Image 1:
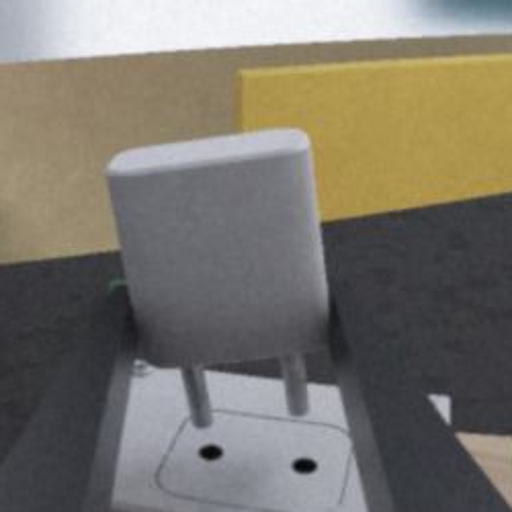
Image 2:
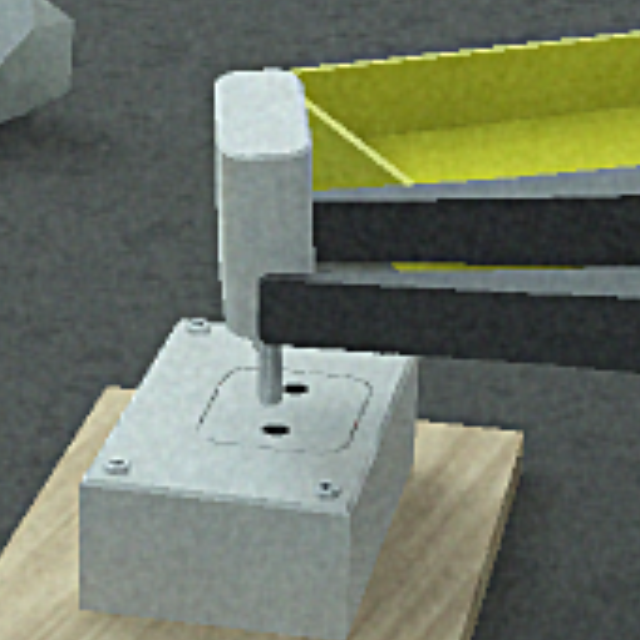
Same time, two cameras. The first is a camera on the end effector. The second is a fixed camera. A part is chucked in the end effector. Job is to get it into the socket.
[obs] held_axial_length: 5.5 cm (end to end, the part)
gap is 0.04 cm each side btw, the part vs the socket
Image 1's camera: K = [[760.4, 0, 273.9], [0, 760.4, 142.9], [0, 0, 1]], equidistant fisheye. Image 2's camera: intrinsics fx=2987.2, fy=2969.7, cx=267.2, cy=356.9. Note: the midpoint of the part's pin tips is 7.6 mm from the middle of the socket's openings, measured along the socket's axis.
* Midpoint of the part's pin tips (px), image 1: [251, 418]
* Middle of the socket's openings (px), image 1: [257, 459]
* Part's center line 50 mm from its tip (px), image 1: [211, 177]
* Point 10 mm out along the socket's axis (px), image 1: [256, 420]
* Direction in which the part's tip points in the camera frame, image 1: [0.13, 0.96, 0.25]
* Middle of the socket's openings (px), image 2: [285, 409]
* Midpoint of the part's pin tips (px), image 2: [267, 374]
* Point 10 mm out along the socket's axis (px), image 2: [286, 360]
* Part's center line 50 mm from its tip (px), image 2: [262, 137]
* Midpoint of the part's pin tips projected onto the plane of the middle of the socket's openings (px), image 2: [266, 411]
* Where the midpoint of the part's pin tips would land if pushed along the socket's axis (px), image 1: [251, 448]
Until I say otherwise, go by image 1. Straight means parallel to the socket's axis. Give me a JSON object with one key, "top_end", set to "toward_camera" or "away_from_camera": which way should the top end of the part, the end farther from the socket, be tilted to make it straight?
{"top_end": "toward_camera"}
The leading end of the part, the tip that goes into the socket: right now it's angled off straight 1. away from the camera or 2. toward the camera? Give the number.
2
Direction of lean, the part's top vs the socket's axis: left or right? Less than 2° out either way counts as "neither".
Left
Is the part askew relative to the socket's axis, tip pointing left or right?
Right
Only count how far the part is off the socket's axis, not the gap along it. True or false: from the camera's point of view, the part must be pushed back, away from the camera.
False
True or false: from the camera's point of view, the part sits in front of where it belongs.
False
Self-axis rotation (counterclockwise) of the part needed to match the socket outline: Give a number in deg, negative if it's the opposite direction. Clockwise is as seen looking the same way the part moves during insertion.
-16
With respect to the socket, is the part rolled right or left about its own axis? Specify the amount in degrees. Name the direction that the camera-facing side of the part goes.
Right, 16°
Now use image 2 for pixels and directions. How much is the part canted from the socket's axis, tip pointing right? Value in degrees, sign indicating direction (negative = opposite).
2
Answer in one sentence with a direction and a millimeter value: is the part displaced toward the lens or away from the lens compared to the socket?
It is displaced 1.2 mm toward the lens.
